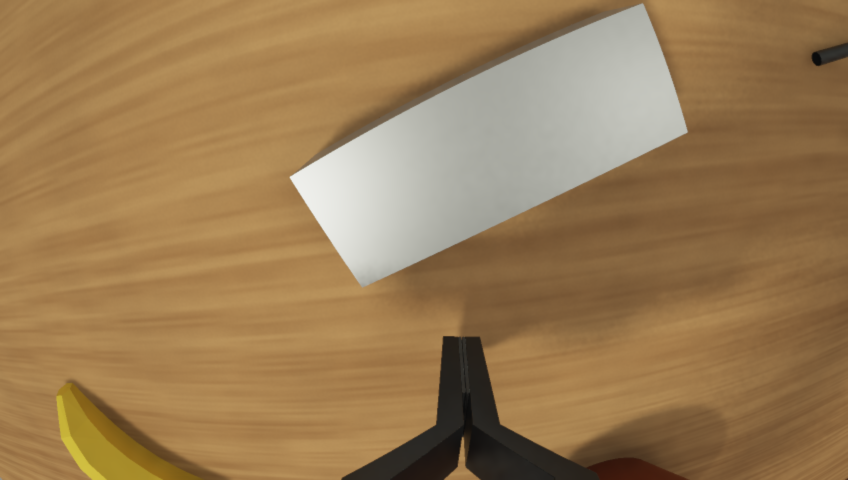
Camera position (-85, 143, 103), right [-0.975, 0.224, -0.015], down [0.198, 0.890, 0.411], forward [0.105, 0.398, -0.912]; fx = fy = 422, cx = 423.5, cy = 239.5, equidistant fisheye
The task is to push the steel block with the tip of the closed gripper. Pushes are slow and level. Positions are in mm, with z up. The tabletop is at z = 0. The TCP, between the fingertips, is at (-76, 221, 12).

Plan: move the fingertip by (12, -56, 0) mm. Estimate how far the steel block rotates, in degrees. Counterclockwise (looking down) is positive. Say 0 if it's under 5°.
-32

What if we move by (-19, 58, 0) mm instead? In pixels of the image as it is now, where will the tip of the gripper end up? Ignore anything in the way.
(538, 463)

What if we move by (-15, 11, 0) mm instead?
(516, 379)

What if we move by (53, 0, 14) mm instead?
(275, 415)
